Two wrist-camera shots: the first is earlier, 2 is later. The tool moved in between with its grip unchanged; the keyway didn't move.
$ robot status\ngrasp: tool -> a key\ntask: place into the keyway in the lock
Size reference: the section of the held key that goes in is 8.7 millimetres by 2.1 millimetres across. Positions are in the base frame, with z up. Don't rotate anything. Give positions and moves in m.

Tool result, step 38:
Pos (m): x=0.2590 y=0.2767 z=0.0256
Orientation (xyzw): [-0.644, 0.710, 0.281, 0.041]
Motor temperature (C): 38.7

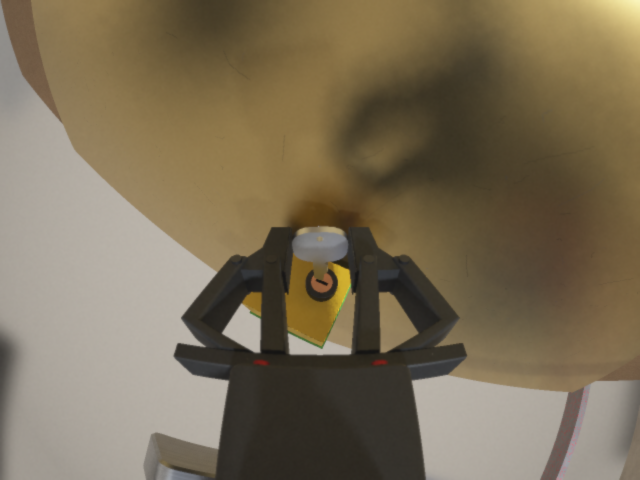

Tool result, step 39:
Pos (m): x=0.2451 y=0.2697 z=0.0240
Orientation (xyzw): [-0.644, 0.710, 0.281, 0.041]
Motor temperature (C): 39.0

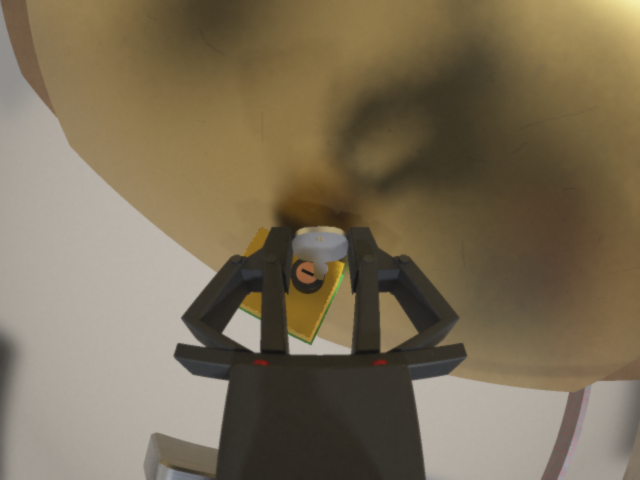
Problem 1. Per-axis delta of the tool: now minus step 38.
x=-0.0139 y=-0.0070 z=-0.0016

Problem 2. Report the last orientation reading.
[-0.644, 0.710, 0.281, 0.041]

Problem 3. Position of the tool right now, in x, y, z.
x=0.2451 y=0.2697 z=0.0240
